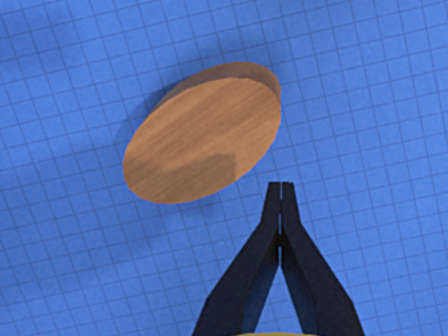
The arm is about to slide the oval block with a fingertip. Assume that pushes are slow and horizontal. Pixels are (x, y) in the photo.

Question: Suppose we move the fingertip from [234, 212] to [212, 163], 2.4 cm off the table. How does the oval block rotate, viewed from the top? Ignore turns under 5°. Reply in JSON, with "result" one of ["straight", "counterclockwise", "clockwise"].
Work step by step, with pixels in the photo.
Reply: In the photo, it goes mostly up.
The center of mass is at [205, 130]. Projected to the push's height, it's at [202, 138].
The push's line passes through the center of mass.
Pushing up, through the center of mass, slides it with almost no turn.
Answer: {"result": "straight"}
